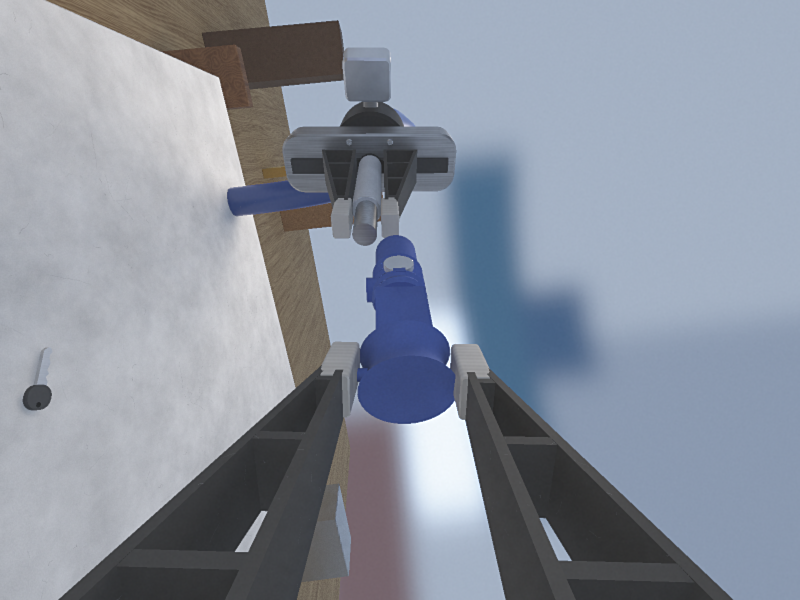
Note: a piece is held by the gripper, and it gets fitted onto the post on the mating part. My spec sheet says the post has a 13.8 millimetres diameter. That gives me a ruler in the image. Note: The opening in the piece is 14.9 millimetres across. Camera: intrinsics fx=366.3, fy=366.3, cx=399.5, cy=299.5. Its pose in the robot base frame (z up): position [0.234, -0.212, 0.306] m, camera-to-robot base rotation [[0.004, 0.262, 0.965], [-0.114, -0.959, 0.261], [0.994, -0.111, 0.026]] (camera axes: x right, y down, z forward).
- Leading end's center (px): (395, 253)
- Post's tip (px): (364, 234)
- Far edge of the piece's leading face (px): (394, 270)
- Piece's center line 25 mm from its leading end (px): (397, 275)
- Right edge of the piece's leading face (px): (415, 253)
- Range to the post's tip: 20.7 cm
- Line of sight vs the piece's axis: 28°
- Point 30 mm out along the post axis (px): (362, 261)
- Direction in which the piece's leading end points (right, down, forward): [-0.05, -0.58, 0.81]
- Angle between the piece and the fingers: 20°
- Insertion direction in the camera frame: [-0.04, -0.59, 0.81]
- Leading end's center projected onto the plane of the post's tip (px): (395, 252)

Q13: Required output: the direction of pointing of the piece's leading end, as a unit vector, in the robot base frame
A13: [0.63, 0.77, 0.03]

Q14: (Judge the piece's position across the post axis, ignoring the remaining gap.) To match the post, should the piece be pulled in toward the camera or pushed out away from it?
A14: Pulled in

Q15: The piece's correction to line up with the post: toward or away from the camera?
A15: Toward

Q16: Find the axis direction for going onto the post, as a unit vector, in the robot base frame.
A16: [0.63, 0.78, 0.04]

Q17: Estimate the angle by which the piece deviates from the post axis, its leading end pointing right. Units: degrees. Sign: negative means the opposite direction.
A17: -1

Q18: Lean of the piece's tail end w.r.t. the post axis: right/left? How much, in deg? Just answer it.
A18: 1° right

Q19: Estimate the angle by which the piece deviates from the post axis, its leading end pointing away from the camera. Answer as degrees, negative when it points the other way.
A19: 0

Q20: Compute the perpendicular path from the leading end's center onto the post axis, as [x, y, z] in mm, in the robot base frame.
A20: [-9.5, 8.6, -16.1]
